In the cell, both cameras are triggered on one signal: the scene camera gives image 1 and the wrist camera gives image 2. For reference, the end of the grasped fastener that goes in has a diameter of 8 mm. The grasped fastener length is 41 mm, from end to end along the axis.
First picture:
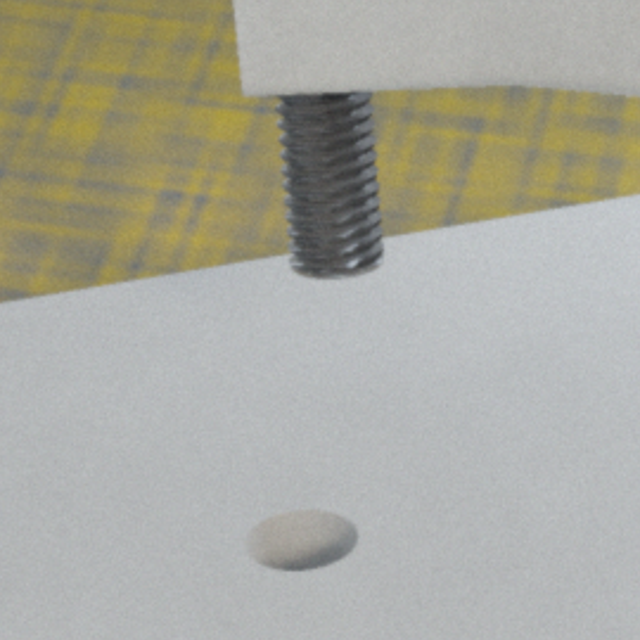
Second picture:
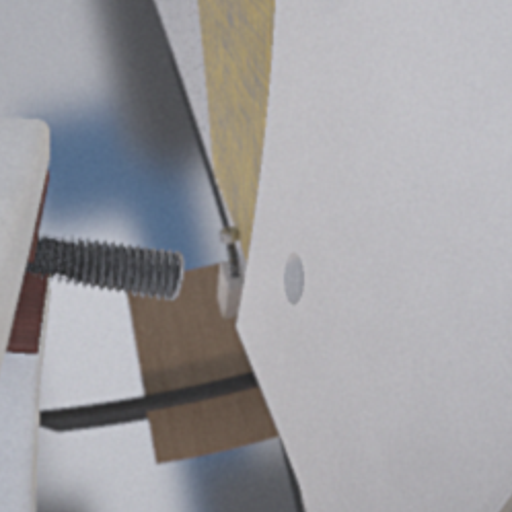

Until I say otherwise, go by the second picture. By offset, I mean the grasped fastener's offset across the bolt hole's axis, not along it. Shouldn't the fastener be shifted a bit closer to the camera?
No
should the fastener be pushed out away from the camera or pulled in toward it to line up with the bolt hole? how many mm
pushed out away from the camera, 7.2 mm
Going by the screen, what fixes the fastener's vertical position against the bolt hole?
Bring it lower
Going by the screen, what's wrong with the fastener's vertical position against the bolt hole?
It's high
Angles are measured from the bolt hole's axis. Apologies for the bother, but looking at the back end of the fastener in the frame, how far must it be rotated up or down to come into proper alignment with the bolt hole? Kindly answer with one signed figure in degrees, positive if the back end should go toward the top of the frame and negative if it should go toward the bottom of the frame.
-7°
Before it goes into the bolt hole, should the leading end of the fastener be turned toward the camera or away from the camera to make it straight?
toward
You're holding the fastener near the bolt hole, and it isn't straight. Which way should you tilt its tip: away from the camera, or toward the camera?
toward
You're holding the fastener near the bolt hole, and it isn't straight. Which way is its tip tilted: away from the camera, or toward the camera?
away
